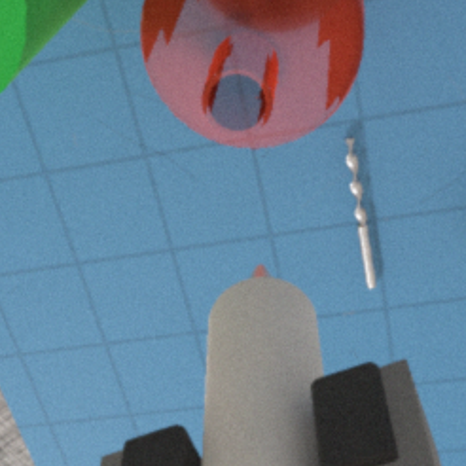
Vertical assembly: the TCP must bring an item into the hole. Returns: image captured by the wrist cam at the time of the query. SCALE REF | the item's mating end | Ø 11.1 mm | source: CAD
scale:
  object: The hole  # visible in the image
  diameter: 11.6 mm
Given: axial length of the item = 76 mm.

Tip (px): (260, 270)
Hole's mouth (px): (237, 103)
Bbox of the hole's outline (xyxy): [208, 74, 265, 131]
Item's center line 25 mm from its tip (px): (263, 343)
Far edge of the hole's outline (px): (232, 130)
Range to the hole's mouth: 21.0 cm
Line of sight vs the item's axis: 27°
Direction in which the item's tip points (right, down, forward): [0.01, -0.61, 0.79]
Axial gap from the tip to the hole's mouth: 40 mm
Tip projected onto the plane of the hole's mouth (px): (274, 169)
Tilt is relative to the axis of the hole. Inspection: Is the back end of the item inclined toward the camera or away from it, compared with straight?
The back end is inclined 5° toward the camera.
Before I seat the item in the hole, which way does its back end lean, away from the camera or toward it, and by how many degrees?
Toward the camera, by 5 degrees.
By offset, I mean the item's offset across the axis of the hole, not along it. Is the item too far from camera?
Yes
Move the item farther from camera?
No
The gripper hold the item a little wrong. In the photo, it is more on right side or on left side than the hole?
Right side
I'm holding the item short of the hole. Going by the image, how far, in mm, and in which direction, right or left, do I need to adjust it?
10 mm, left
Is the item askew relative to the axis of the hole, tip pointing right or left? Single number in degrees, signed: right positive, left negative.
-4
